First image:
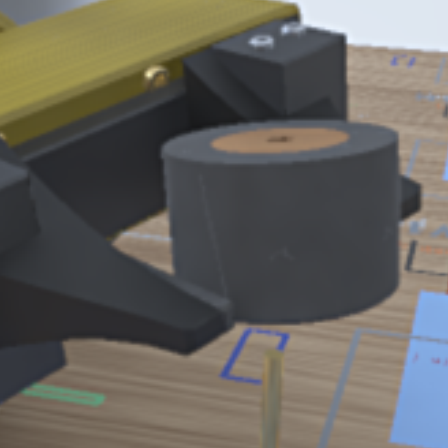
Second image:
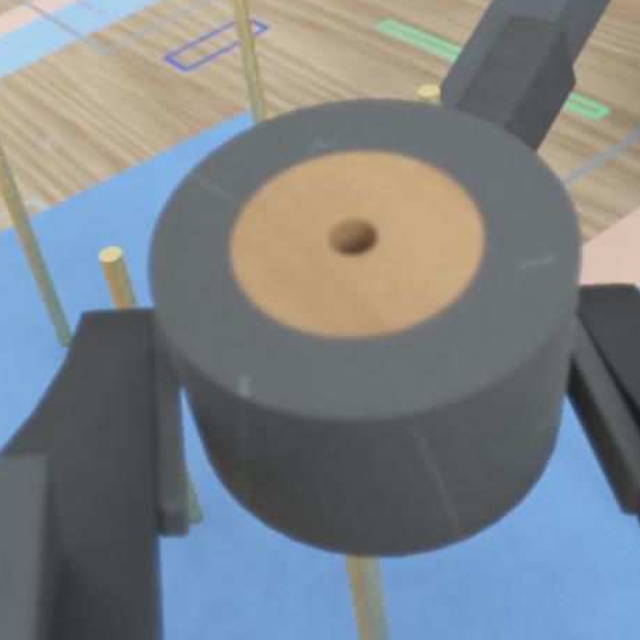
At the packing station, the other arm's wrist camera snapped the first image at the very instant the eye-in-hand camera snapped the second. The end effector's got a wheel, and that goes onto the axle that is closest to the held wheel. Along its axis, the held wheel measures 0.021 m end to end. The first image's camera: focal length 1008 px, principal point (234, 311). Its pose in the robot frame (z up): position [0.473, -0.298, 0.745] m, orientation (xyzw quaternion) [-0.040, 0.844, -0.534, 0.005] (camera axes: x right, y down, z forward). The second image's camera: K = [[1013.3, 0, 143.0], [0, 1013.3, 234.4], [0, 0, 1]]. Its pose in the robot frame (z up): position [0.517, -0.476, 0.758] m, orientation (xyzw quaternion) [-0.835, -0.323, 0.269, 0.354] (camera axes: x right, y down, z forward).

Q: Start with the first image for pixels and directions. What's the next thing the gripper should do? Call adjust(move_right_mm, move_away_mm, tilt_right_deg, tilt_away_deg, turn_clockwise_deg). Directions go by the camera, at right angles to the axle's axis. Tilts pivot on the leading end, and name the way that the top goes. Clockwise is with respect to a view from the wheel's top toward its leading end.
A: adjust(-1.3, 5.5, 6, -6, 0)
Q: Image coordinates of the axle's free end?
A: (274, 353)
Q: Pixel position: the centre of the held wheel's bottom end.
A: (286, 288)
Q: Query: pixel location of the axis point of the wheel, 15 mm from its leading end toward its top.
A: (282, 185)
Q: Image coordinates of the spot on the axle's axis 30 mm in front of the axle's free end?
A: (285, 166)
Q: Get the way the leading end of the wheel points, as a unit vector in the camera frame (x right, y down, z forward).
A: [0.06, 0.94, 0.33]
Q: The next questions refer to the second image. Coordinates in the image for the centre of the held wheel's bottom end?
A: (370, 394)
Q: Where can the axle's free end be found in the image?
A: (357, 530)
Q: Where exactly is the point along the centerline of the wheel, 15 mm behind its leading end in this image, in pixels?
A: (359, 289)
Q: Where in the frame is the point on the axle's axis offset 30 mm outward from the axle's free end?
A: (321, 303)
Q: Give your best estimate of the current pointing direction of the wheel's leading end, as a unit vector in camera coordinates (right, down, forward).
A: [0.22, 0.67, 0.71]
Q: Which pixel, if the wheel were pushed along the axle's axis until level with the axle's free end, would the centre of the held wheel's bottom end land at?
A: (382, 486)
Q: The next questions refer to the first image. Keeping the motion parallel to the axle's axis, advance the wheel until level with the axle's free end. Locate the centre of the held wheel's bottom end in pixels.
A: (281, 371)
